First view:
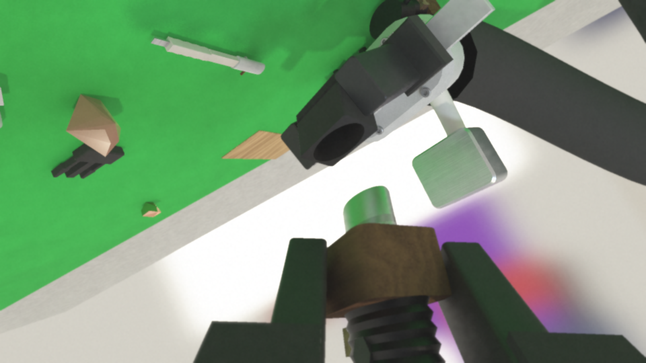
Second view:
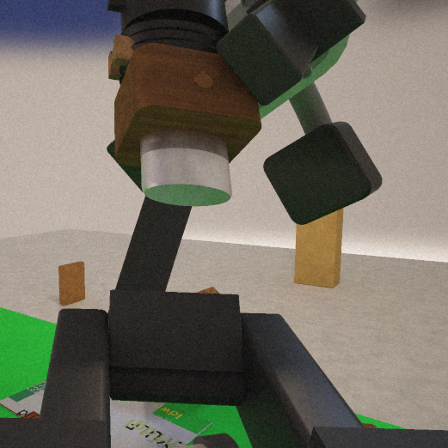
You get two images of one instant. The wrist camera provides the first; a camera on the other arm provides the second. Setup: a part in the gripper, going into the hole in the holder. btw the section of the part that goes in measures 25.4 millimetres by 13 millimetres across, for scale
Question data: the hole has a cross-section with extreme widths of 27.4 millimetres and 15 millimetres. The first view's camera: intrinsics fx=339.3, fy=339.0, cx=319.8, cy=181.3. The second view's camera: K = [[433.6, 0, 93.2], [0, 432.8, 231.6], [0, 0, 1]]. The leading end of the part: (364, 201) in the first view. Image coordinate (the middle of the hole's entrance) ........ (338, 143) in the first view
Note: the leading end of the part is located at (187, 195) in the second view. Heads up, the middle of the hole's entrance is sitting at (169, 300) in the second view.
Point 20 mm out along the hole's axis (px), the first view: (346, 186)

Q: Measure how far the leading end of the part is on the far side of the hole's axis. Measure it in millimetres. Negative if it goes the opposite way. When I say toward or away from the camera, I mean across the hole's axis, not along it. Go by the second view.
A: -1.9

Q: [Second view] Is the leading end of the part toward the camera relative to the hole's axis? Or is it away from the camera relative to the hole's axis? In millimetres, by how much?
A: Toward, 1.9 mm
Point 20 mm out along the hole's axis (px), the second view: (168, 226)
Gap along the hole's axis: 28.1 mm
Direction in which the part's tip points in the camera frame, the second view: [-0.01, 0.93, -0.37]
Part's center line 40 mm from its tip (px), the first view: (385, 320)
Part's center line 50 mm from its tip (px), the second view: (176, 52)
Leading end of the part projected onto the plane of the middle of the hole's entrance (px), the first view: (351, 138)
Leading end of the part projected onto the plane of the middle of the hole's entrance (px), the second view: (191, 298)

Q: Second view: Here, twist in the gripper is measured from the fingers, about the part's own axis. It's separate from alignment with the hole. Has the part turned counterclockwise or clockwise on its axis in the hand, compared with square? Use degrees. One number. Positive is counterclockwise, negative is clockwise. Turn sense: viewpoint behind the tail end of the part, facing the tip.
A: -24

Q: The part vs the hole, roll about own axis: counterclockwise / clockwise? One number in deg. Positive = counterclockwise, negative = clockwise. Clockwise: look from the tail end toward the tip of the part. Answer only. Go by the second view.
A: 13
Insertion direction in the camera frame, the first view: [-0.12, -0.86, 0.50]
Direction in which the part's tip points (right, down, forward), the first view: [-0.10, -0.87, 0.48]

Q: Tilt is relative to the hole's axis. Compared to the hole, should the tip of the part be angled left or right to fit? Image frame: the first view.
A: Left.

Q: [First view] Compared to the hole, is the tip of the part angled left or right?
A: Right.
